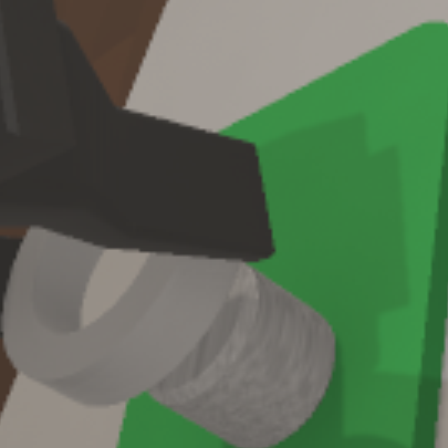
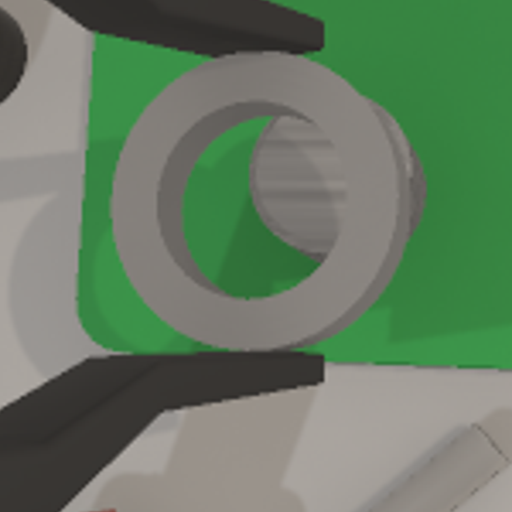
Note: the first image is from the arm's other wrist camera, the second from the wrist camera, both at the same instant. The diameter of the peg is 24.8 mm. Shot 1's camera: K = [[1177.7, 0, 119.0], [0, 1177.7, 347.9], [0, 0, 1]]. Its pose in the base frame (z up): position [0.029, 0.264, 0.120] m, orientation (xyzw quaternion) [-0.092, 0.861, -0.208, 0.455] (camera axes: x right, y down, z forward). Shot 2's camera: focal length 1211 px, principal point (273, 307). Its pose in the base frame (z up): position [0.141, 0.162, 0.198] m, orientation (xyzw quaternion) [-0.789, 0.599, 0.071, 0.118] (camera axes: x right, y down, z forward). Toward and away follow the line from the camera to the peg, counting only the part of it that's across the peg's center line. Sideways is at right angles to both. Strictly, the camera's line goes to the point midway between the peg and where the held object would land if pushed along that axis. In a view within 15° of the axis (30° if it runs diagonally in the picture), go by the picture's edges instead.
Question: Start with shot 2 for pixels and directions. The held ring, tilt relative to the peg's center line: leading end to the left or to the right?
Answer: right
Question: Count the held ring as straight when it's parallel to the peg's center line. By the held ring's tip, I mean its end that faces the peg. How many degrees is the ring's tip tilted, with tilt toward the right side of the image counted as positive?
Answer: 2°
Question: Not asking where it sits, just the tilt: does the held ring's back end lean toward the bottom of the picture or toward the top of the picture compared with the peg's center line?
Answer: down
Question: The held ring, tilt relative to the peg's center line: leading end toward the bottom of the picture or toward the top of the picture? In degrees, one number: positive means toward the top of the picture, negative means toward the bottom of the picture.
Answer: 2
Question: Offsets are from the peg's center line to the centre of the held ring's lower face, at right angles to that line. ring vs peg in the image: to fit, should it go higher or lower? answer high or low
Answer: high
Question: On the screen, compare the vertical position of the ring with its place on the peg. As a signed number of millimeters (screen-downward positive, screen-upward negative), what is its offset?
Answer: +9 mm
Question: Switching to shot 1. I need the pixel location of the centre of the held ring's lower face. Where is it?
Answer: (143, 277)
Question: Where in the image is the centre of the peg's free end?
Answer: (190, 325)
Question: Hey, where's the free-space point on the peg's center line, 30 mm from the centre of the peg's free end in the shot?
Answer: (34, 226)
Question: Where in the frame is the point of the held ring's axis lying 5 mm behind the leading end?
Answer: (116, 260)
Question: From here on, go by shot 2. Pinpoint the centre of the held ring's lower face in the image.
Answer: (270, 209)
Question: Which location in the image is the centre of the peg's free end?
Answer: (326, 169)
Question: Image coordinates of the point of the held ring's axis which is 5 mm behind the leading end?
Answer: (259, 204)
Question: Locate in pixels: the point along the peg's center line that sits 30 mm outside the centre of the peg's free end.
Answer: (275, 118)
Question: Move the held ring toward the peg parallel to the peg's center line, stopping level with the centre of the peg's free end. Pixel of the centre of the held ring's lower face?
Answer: (298, 229)
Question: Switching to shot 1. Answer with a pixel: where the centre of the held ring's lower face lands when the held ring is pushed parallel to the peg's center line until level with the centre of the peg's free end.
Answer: (228, 331)
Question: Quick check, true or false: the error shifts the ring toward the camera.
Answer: True
